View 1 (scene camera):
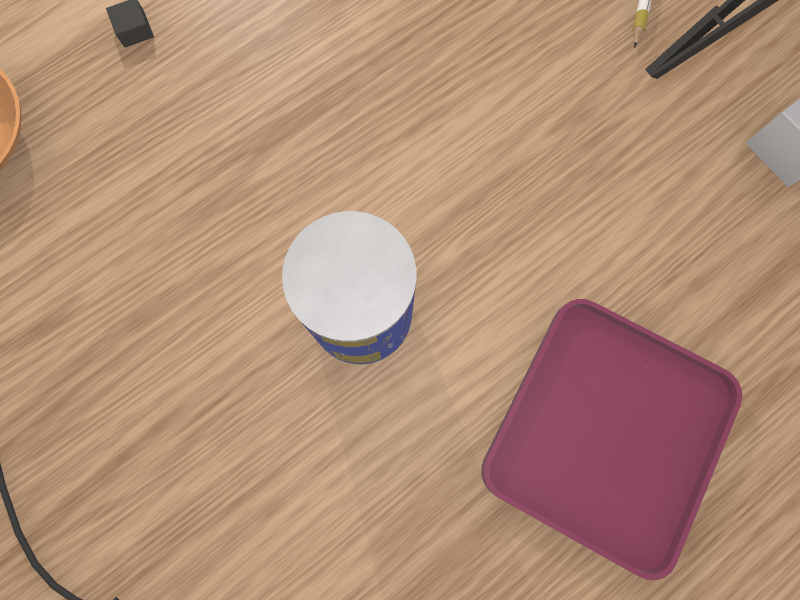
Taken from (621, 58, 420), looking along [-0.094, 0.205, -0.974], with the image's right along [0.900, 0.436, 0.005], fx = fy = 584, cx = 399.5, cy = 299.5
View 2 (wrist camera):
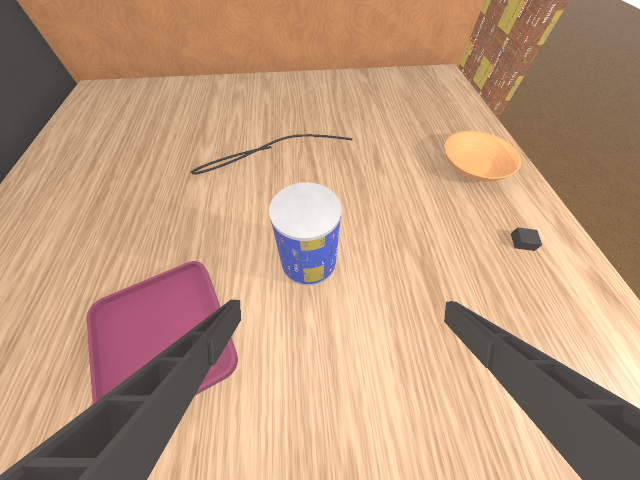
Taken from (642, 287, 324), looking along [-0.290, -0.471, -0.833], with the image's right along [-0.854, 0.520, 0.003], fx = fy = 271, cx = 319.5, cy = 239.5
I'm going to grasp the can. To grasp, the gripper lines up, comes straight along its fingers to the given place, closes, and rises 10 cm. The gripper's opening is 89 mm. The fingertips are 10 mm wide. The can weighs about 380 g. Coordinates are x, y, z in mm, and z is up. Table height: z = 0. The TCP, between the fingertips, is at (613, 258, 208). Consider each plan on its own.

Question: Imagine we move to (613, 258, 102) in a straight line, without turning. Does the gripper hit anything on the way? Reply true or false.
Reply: false

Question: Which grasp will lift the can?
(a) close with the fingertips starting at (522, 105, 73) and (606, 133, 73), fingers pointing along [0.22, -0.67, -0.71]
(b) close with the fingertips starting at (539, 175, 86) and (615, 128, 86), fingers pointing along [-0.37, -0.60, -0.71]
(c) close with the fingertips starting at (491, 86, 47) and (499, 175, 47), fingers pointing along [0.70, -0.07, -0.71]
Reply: (a)

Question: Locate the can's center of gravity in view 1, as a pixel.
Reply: (356, 297)
